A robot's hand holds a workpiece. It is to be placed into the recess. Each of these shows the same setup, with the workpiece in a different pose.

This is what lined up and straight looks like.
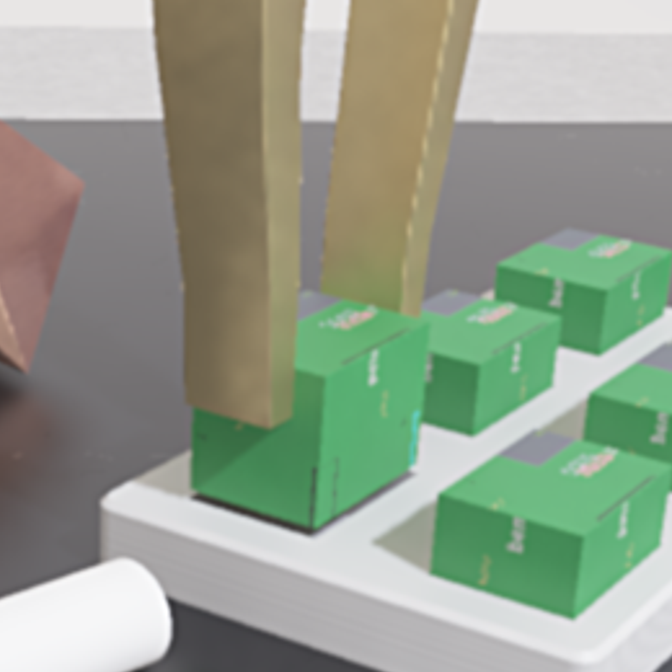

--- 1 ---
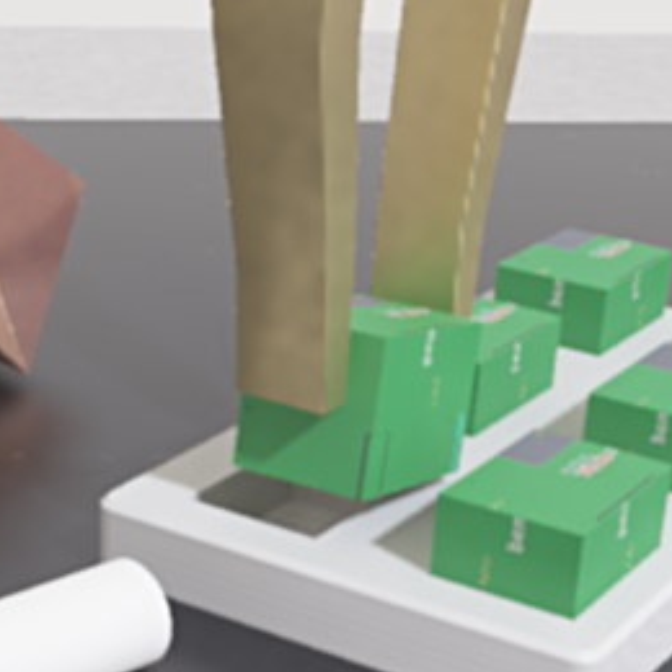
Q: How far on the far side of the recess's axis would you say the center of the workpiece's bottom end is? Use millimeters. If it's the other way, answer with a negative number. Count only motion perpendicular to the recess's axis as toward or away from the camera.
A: -5.2

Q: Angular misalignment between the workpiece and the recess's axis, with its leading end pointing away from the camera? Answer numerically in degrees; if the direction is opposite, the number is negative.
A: -10

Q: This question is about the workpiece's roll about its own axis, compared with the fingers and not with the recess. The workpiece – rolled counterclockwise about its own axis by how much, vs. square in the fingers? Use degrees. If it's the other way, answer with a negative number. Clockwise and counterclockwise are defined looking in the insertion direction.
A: 0

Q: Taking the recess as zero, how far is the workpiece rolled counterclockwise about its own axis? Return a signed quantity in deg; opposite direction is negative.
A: 0
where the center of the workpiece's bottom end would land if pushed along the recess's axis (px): [345, 498]
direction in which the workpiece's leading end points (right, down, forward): [-0.13, 0.95, 0.29]

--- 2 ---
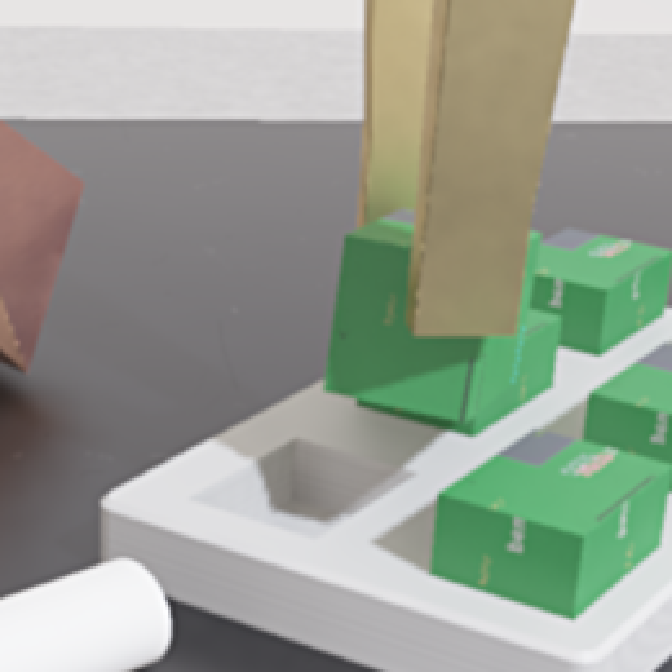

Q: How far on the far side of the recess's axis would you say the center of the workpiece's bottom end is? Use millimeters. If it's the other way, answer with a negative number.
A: 10.3

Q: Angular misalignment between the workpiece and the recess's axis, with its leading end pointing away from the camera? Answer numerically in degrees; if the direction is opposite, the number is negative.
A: -6

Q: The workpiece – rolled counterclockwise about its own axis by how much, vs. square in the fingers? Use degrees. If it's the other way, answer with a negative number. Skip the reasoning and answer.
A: -28

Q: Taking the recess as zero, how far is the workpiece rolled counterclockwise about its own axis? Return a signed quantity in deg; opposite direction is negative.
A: 12
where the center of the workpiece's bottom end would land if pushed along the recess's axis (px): [414, 474]
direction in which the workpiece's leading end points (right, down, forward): [-0.12, 0.93, 0.36]

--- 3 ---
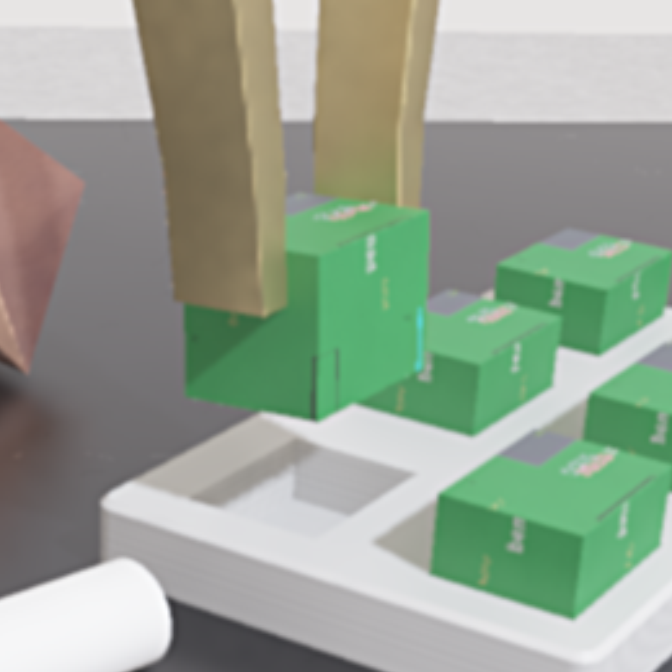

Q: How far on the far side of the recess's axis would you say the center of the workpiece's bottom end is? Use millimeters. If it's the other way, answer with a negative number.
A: -9.9

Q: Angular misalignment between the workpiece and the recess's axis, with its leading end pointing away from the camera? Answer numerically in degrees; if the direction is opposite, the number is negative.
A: -3

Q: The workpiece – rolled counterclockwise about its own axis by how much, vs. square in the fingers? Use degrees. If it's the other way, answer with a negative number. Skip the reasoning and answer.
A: 0

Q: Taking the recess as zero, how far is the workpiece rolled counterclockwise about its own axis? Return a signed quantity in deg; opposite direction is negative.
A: 0
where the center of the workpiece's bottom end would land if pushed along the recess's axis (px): [299, 505]
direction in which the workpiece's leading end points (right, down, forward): [0.01, 0.91, 0.41]

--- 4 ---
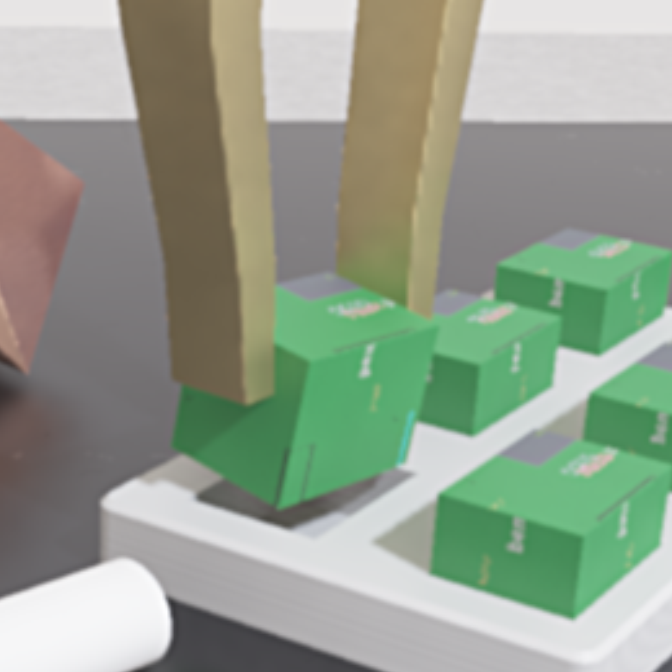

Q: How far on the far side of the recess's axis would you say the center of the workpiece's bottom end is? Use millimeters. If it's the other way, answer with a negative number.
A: 2.0

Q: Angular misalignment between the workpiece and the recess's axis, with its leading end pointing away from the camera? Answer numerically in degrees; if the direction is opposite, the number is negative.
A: 2

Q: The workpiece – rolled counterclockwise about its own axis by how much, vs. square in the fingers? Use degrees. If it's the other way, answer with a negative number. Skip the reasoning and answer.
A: 0

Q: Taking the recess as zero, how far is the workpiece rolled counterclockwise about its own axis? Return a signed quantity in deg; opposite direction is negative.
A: -9
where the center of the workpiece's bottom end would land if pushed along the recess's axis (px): [288, 481]
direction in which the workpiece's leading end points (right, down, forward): [-0.18, 0.86, 0.48]

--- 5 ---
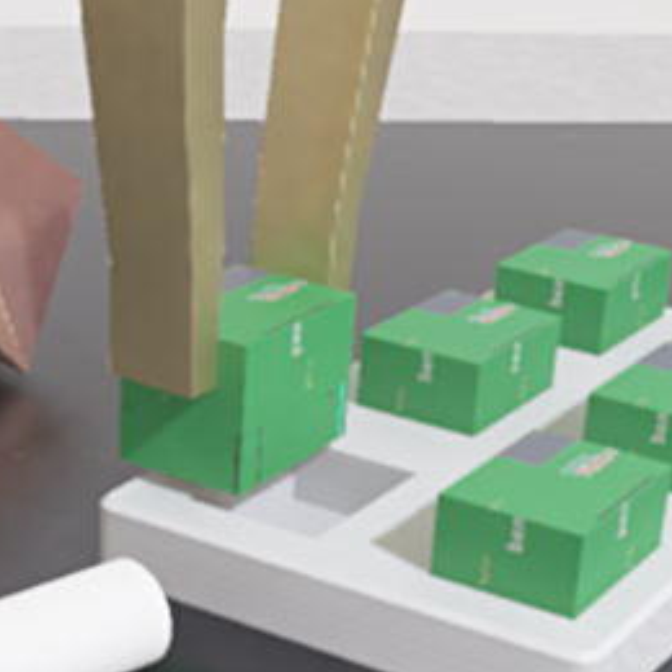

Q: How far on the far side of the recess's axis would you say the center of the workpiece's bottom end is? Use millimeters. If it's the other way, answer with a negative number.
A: 9.1

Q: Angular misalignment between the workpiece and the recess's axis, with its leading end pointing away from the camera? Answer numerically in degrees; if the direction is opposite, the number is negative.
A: 0

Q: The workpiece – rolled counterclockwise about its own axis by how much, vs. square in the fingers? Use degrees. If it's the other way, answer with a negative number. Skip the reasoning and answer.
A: 0

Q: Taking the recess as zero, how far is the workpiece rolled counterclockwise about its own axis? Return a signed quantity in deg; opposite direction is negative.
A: 0
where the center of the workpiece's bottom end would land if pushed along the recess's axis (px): [233, 464]
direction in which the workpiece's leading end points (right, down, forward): [-0.05, 0.89, 0.45]
